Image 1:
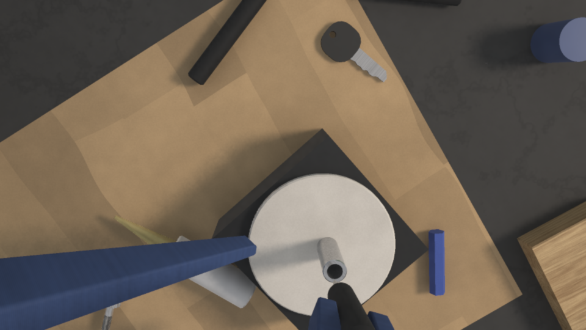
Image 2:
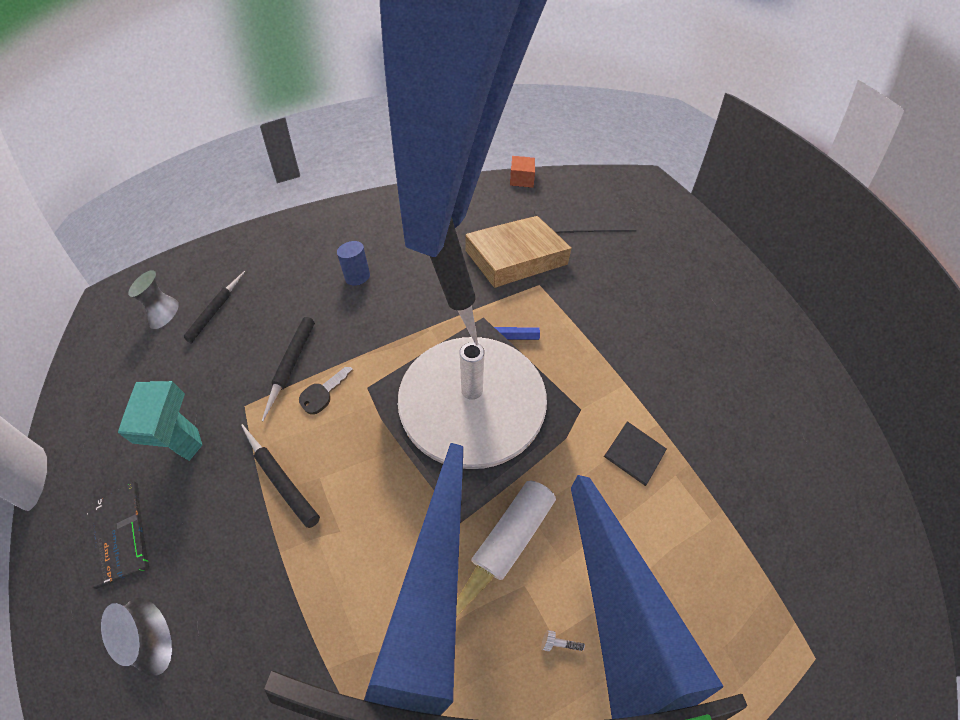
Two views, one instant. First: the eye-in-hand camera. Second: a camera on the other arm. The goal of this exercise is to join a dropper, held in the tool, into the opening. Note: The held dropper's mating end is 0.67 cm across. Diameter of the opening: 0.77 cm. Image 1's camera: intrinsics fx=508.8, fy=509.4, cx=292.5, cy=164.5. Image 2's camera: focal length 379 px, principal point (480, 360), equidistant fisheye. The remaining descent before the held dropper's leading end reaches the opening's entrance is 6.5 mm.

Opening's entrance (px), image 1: (334, 271)
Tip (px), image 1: (334, 281)
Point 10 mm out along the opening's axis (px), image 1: (337, 279)
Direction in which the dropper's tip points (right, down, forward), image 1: [0.00, 0.03, 1.00]
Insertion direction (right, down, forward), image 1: [-0.04, -0.18, 0.98]
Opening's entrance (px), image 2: (472, 351)
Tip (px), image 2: (476, 344)
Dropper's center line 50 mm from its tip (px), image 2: (448, 261)
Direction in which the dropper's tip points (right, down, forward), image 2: [0.19, 0.55, 0.81]
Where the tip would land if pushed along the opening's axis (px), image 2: (476, 353)
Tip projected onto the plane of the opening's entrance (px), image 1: (333, 276)
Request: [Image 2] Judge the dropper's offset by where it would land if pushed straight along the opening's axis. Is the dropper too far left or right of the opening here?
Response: right
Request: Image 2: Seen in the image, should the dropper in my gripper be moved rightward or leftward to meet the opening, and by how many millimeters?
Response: Leftward, 2 mm
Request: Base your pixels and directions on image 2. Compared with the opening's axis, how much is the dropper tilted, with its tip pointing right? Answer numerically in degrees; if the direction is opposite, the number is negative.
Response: 12.0
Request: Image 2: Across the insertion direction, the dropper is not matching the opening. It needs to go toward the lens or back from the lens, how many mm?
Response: Back from the lens, 1 mm.
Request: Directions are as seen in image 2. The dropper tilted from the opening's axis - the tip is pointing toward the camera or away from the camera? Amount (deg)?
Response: Away, 1.4 degrees
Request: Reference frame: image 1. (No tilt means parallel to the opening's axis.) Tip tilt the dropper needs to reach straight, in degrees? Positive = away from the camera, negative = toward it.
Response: -12.0°
